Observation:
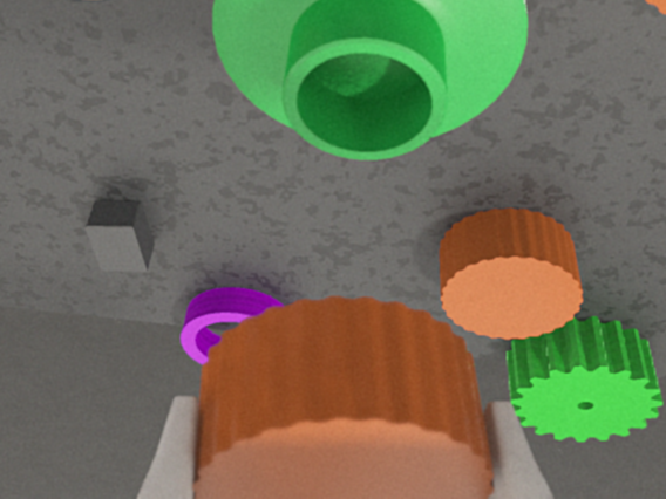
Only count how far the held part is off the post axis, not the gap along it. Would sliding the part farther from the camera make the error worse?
No
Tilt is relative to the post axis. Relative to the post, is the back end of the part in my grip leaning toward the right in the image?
Yes
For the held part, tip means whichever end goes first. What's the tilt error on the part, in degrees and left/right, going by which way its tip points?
6° left
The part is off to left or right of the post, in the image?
Left
